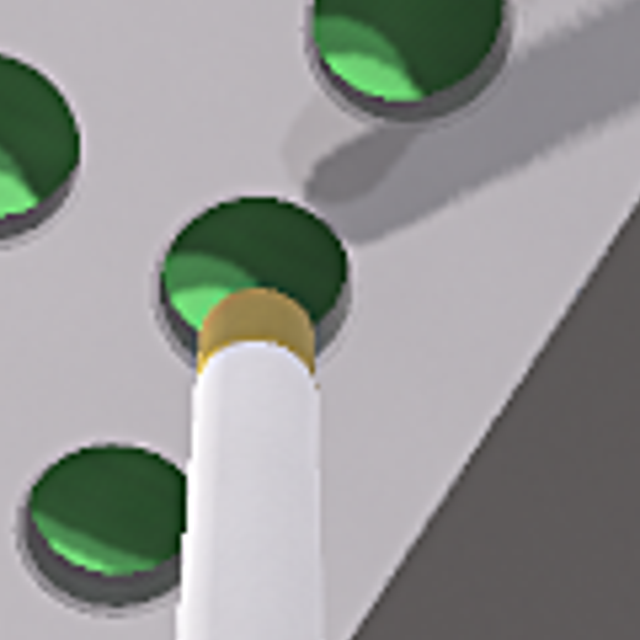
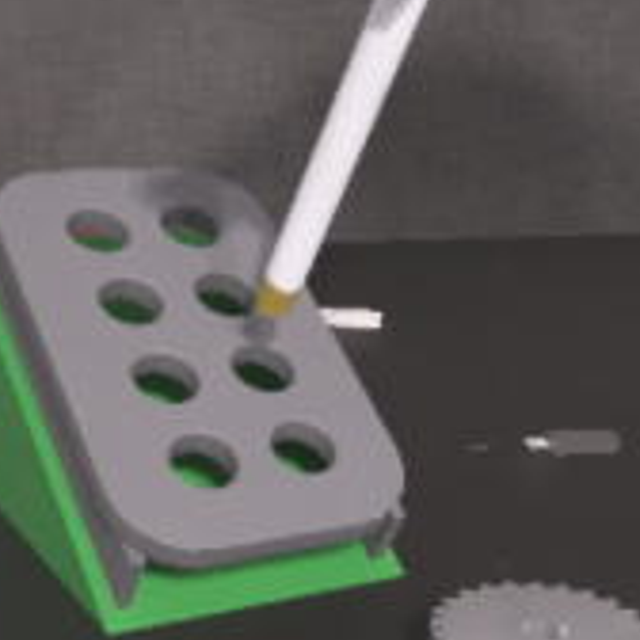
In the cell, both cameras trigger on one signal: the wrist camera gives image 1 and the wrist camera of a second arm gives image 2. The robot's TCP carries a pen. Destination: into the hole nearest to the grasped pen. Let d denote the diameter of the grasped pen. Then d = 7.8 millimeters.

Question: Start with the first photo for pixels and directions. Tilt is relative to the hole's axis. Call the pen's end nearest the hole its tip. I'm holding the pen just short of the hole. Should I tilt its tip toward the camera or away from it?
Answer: Away from the camera.

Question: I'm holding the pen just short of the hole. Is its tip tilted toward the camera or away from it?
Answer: Toward the camera.

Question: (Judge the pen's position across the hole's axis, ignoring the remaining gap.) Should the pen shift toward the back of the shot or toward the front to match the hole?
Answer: Toward the back

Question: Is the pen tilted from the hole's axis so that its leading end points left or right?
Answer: right
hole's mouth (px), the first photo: (256, 291)
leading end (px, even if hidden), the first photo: (257, 334)
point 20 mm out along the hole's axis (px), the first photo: (261, 400)
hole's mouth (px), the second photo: (263, 366)
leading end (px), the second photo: (271, 307)
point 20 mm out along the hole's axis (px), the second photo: (288, 298)
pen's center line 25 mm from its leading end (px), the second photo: (309, 218)
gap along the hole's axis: 15.3 mm
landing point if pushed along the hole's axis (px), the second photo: (253, 358)
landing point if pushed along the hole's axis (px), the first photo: (253, 255)

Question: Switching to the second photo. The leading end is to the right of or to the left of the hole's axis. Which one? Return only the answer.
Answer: left

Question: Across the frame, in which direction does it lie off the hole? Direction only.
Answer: left

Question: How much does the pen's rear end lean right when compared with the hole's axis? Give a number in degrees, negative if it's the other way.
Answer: 2

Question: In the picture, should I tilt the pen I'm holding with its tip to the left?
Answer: No
